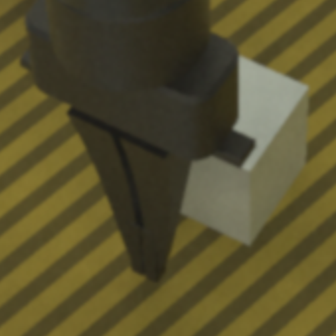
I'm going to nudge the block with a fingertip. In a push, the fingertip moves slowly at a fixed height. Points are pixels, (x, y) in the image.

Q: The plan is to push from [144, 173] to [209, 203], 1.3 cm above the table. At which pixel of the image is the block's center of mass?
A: [239, 149]

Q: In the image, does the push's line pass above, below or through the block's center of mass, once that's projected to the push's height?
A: Below it

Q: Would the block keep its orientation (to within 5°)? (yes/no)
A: no
